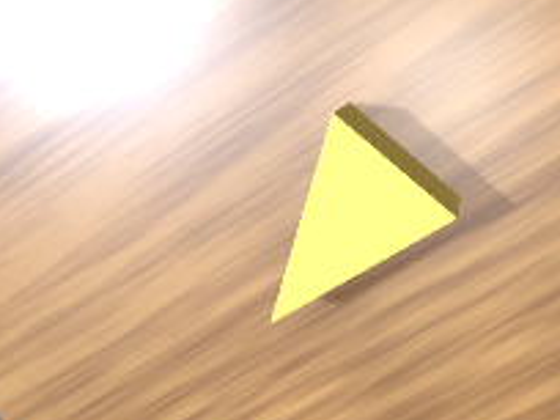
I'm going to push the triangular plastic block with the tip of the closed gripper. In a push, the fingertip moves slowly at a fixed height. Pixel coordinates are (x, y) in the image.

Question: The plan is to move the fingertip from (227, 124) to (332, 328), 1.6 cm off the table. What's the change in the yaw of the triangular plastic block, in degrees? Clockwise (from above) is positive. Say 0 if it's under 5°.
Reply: -38
